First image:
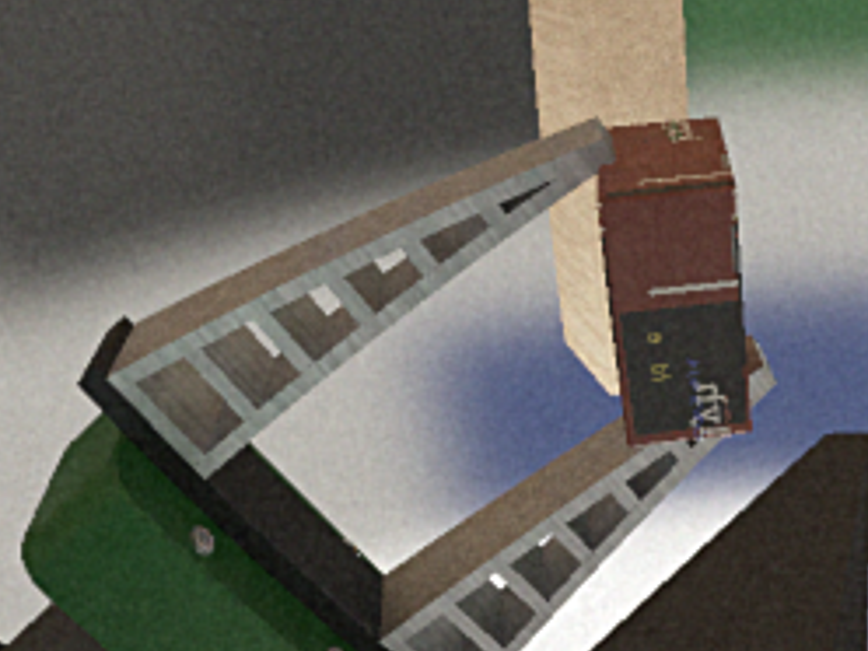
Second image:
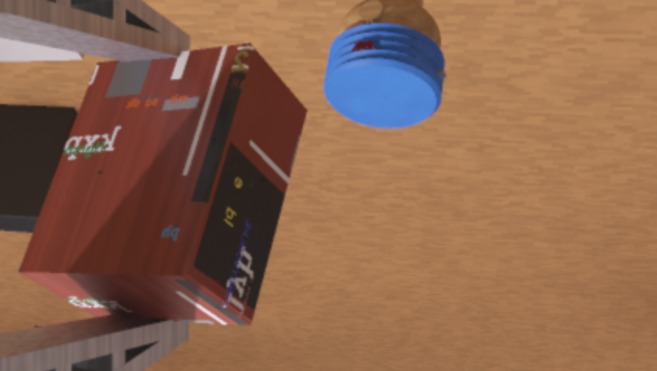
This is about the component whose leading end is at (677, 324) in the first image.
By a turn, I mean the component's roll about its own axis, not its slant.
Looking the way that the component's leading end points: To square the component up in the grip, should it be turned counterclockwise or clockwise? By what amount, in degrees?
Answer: Clockwise, 28°
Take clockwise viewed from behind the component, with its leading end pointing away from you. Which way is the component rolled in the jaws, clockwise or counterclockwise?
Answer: Counterclockwise
